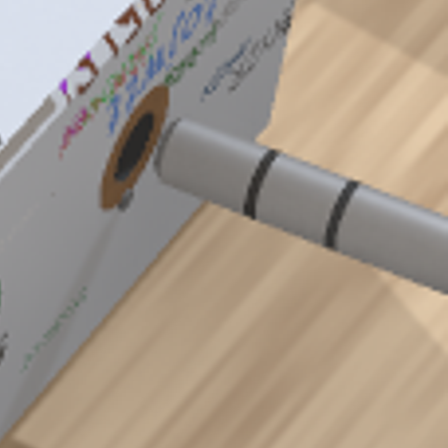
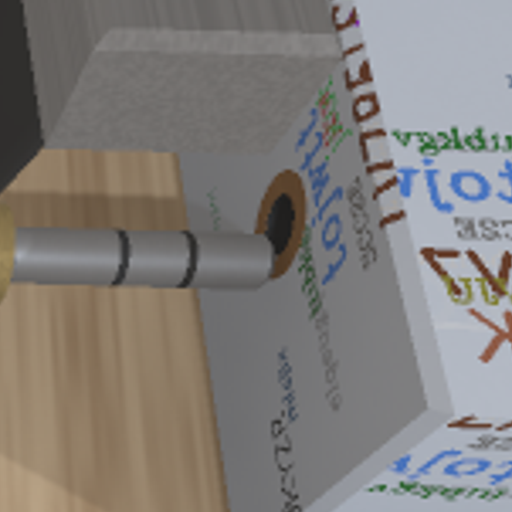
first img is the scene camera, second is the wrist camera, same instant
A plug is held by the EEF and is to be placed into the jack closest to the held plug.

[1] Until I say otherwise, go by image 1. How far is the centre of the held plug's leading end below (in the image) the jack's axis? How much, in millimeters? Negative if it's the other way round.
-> -1.3
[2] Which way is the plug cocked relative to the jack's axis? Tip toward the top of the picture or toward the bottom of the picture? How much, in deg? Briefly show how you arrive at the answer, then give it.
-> Tip at (164, 145)
20 mm back along its center line: (377, 228)
If it were straight, that would be at (370, 244)
The difference has a component of 16.8 px toward the top of the picture
At about 11.63 px/mm, that's 16.8 / 11.63 = 1.4 mm
Its rear end leans asin(1.4 / 20) = 4° that way, so its tip points toward the bottom of the picture
=> down, 4°
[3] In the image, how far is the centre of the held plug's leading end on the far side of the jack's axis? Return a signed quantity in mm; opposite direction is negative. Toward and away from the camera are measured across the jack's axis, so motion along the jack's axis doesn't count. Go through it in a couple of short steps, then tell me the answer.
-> Image 1: tip at (164, 145), jack at (134, 147)
Image 2: tip at (264, 262), jack at (279, 225)
Let g be the gap along the axis, d the offset away from image 1's camera, and s the offset downward in image 1
s ≈ -1.3 mm
In image 1 it looks 2.3 mm out along the axis: 0.96 g + 0.26 d = 2.3
In image 2 it looks 4.2 mm across the axis (down is positive): 0.99 d - 0.11 s = 4.2
Solving: g = 1.3 mm, d = 4.1 mm
=> 4.1
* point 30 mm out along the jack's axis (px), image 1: (446, 296)
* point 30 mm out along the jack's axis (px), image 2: (8, 213)
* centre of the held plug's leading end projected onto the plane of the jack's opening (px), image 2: (276, 262)
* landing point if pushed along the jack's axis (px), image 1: (151, 139)
